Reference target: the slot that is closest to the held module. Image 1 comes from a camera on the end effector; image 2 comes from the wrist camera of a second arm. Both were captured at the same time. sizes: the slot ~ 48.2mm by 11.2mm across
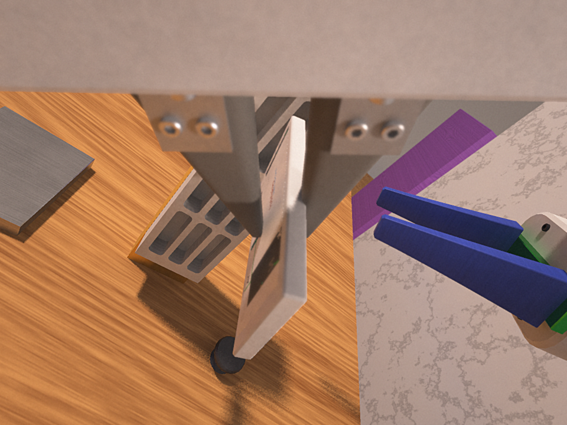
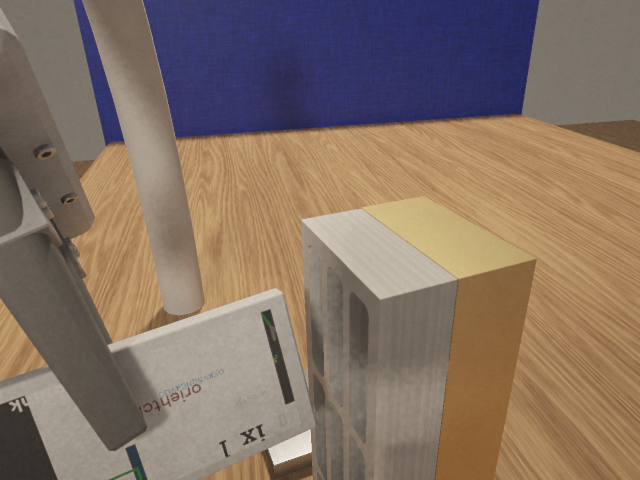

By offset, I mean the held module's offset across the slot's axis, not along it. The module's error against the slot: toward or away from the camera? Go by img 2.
Away

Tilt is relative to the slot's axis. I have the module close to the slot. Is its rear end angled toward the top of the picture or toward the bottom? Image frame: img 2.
Bottom

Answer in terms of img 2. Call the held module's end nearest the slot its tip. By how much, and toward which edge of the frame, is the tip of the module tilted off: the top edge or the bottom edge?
5.5° toward the top edge

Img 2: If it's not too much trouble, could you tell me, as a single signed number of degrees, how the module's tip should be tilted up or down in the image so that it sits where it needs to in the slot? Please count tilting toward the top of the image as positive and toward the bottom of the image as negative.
-5.5°

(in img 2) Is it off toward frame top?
No

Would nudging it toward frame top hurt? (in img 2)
No

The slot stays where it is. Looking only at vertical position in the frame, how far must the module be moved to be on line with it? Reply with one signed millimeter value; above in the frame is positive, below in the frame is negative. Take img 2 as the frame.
+2.0 mm
